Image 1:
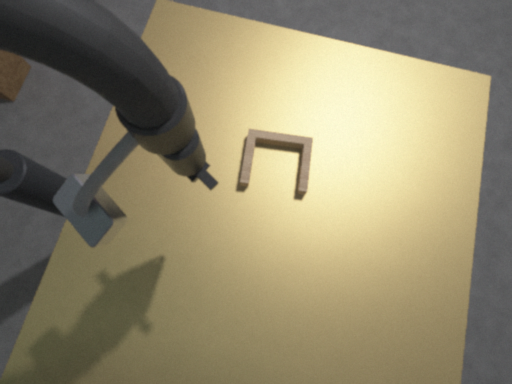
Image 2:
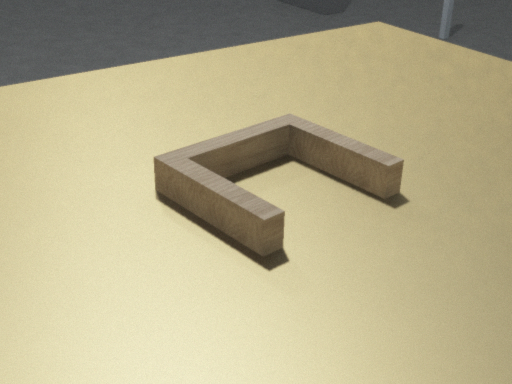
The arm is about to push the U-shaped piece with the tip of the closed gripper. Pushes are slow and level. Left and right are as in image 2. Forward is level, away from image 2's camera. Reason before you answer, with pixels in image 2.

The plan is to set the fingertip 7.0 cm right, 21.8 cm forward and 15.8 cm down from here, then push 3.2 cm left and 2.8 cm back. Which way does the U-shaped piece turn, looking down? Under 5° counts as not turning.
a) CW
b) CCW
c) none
Center of mass: (264, 167)
Path: (343, 133) to (304, 148)
The line of the push goes through the center of mass.
That leaves almost no lever to turn it.
Answer: c
